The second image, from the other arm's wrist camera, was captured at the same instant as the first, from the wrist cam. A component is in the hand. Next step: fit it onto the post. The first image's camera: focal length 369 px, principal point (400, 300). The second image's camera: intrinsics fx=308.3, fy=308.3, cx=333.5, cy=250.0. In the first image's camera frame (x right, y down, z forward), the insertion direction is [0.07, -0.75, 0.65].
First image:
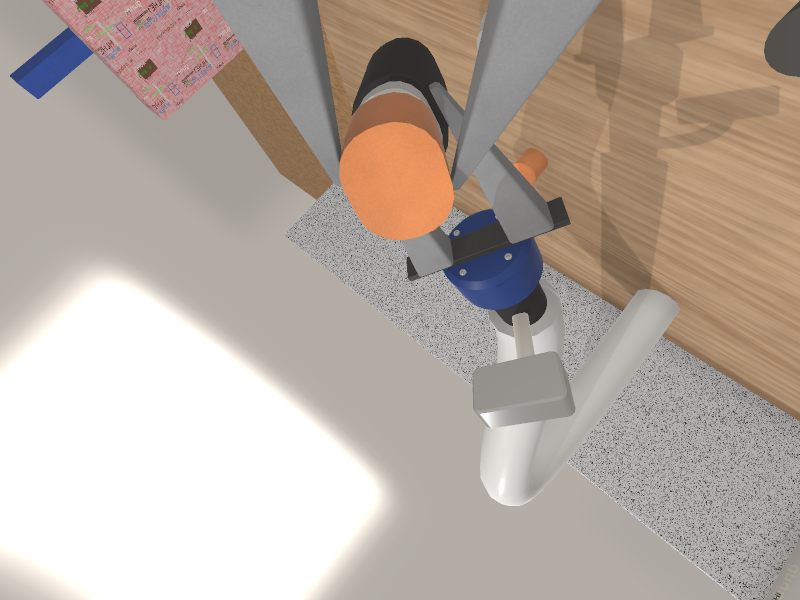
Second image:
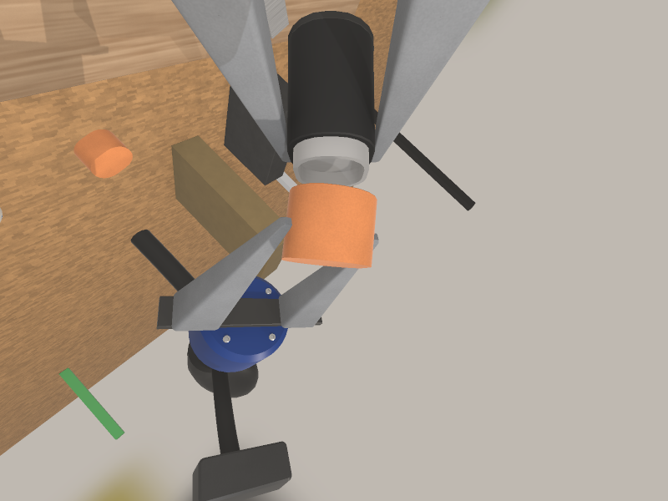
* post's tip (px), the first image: (399, 139)
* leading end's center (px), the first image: (397, 152)
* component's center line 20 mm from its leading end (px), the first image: (397, 174)
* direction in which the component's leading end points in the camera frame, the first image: [-0.01, -0.72, 0.69]
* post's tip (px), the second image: (331, 174)
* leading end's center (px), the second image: (331, 199)
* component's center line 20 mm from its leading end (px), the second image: (327, 239)
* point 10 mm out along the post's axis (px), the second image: (331, 194)
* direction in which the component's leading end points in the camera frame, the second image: [0.10, -0.99, 0.10]
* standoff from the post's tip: 12.8 mm
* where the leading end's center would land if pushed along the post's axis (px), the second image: (331, 174)
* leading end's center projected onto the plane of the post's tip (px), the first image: (399, 139)
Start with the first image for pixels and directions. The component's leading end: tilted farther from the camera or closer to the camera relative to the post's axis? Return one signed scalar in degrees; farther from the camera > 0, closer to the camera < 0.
4
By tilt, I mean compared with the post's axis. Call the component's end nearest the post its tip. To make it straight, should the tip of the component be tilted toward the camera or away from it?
The tip should be tilted 4° toward the camera.
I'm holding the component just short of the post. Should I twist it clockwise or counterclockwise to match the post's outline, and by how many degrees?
Counterclockwise, 10 degrees.
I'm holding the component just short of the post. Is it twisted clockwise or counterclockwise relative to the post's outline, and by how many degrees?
Clockwise, 10 degrees.
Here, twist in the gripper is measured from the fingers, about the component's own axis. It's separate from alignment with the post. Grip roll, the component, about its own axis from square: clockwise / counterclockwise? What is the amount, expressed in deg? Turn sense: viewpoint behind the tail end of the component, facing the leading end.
23° counterclockwise
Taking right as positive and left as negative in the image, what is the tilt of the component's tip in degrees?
-4°
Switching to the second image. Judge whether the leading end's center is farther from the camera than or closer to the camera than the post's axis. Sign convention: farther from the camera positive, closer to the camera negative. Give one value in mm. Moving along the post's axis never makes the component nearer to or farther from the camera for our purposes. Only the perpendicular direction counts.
0.0
